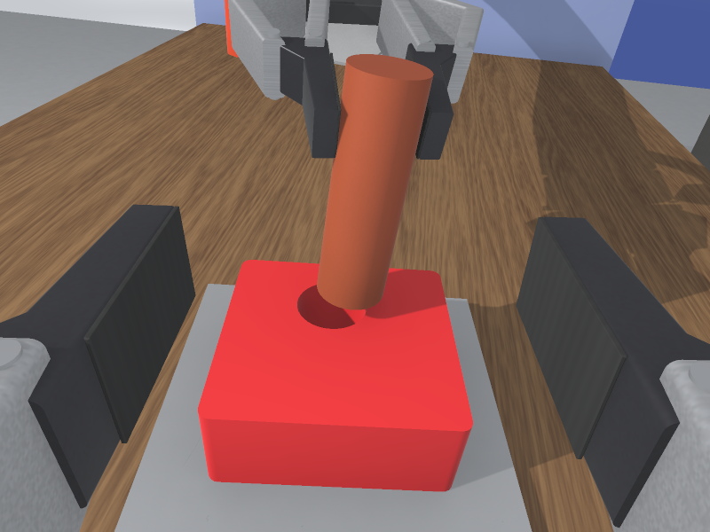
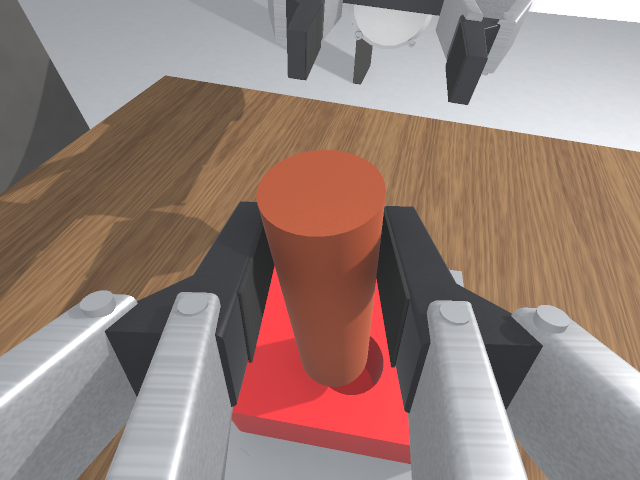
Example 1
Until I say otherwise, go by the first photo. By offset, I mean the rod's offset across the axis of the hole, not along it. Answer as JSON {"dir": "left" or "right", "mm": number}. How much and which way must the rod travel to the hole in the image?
{"dir": "left", "mm": 7.1}

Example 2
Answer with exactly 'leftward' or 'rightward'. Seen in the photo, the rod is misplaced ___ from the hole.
rightward

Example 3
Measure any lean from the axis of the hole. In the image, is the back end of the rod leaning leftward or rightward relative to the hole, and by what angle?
Rightward, 4°

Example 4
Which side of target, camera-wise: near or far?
Far.

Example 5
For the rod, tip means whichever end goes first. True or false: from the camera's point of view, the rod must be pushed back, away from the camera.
False

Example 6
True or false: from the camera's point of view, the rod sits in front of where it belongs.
False
